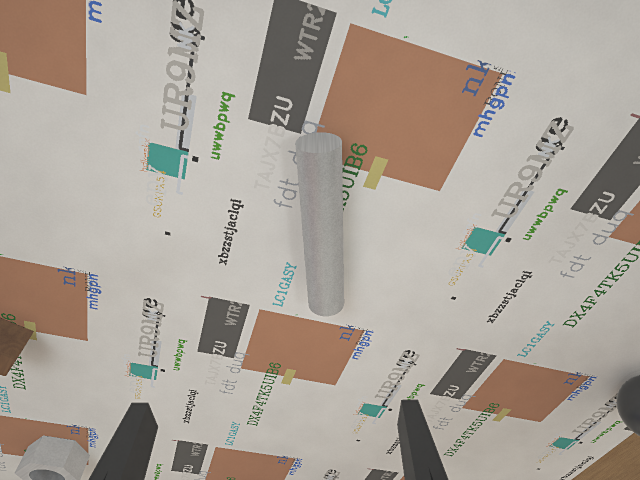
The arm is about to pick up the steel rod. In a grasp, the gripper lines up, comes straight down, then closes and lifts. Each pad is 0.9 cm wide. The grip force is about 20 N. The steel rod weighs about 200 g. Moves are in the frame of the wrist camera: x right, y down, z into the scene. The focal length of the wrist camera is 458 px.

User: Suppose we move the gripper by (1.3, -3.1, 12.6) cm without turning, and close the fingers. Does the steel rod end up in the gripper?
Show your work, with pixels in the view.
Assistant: Open fingertips: (272, 252) and (380, 251)
Their height above the table: 0.7 cm
Way in: clear.
The fingers overlap it by 1.2 cm from their tips.
Width at the pads: 1.8 cm
Once gripped, the pads press on it head-on.
Weight: about 200 g
Center of mass: (322, 233), 1.4 cm horizontally from the middle of where it's gripped
The pads can hold that.
Answer: Yes

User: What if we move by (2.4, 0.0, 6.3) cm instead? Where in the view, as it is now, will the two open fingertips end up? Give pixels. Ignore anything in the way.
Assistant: (285, 346) and (435, 345)
